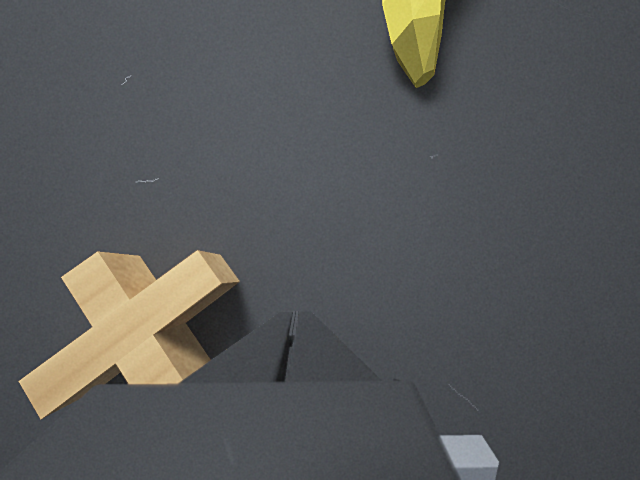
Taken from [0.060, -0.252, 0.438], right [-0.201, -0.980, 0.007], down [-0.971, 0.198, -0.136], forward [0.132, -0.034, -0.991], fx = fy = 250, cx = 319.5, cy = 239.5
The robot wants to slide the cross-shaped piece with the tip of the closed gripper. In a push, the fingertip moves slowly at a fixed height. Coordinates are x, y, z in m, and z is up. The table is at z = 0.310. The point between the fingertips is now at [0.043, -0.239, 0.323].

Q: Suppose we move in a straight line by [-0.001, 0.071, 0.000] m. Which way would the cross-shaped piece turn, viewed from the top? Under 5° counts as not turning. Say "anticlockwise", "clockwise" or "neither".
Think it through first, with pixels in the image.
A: The push goes from [296, 316] to [138, 351].
In the image, it goes mostly left.
The center of mass is at [144, 324].
The push's line passes below the center of mass.
Pushing left, below the center of mass, turns it clockwise.
Answer: clockwise

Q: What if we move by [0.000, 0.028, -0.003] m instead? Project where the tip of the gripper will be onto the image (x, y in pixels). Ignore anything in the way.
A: [236, 328]
